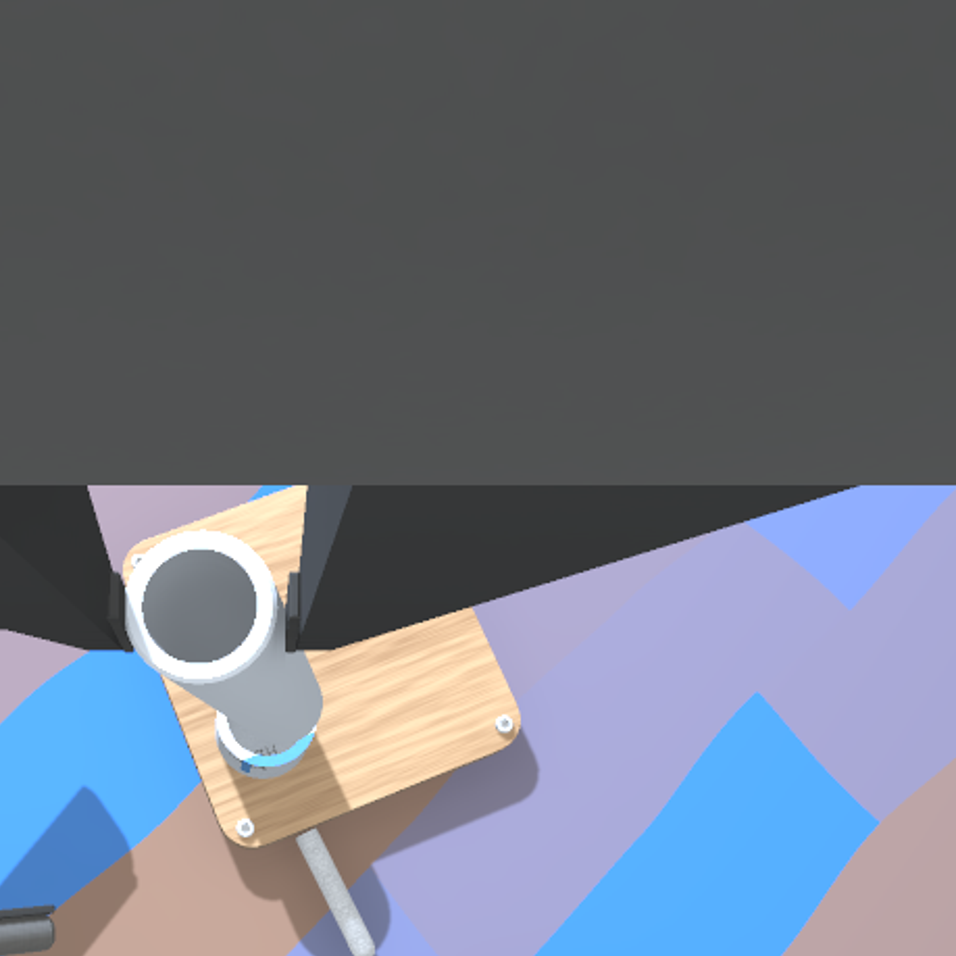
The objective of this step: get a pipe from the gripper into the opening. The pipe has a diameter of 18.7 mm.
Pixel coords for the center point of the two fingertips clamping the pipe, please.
(210, 632)
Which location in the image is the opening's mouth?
(266, 716)
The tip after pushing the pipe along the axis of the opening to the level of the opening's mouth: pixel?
(276, 717)
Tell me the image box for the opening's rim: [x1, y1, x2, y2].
[227, 677, 306, 755]
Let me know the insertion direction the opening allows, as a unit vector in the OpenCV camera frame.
[-0.04, 0.27, 0.96]
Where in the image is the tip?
(281, 702)
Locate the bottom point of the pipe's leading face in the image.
(281, 744)
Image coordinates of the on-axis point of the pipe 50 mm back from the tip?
(261, 679)
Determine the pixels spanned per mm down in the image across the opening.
4.1
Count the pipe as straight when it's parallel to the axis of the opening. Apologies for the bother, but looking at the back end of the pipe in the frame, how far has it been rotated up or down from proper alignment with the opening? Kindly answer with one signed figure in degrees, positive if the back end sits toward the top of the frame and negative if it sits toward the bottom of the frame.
-7°
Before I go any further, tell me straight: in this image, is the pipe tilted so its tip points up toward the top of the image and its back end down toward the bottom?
Yes
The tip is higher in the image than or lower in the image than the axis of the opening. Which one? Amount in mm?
lower, 0.2 mm
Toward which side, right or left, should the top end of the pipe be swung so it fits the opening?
right
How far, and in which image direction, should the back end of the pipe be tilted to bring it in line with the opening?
8° to the right
